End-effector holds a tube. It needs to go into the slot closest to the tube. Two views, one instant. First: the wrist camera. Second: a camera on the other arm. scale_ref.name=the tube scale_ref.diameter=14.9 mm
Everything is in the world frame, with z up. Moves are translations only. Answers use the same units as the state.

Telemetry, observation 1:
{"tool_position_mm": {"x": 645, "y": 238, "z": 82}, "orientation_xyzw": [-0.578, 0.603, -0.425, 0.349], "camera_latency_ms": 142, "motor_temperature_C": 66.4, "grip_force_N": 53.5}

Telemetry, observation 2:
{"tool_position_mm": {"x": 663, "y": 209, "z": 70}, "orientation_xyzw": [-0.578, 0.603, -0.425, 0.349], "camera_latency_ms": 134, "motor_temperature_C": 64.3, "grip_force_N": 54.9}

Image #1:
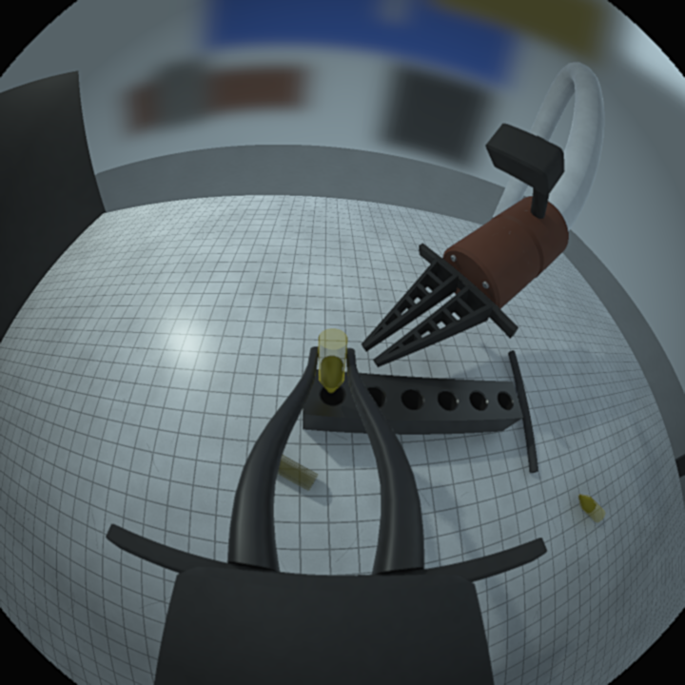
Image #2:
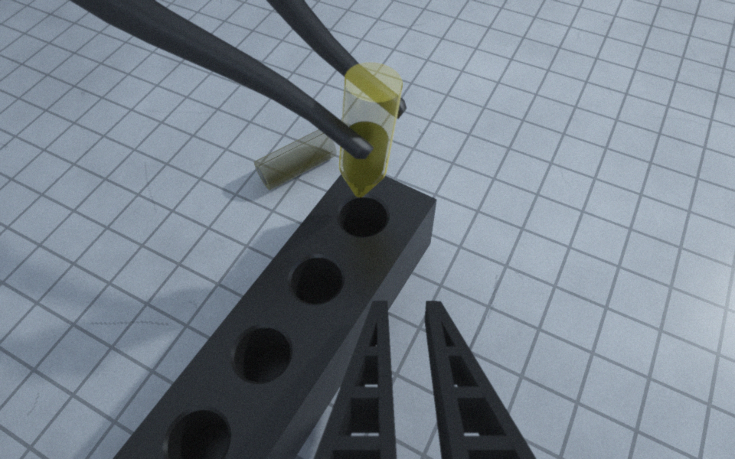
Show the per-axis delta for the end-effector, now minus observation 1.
{"x": 18, "y": -29, "z": -12}

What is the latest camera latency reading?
134 ms

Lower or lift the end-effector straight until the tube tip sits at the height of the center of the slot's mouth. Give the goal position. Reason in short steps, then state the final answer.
Now at {"x": 663, "y": 209, "z": 70}
Move by {"x": 0, "y": 0, "z": -9}
x: 663 + 0 = 663
y: 209 + 0 = 209
z: 70 - 9 = 61
Final answer: {"x": 663, "y": 209, "z": 61}
